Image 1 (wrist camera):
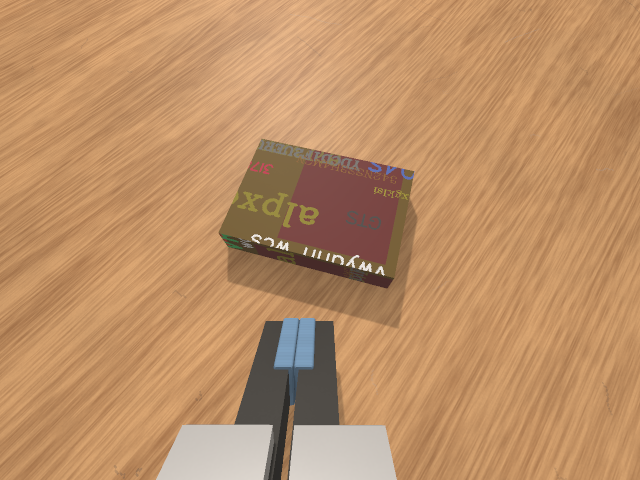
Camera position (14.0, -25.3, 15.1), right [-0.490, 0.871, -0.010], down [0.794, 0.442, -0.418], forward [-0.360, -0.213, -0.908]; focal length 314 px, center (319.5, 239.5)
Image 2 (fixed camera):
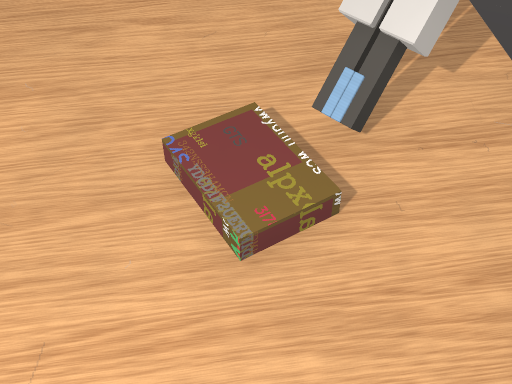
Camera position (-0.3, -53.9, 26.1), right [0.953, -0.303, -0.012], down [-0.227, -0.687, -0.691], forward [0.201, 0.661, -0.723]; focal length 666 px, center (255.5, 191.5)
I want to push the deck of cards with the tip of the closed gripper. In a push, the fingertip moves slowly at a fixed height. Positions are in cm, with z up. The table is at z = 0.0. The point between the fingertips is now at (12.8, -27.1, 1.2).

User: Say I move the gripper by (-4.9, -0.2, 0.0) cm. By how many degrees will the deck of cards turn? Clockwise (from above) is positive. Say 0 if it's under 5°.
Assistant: -19

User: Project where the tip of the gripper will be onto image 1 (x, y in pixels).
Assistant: (347, 242)

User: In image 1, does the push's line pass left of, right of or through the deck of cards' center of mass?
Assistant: Right of it
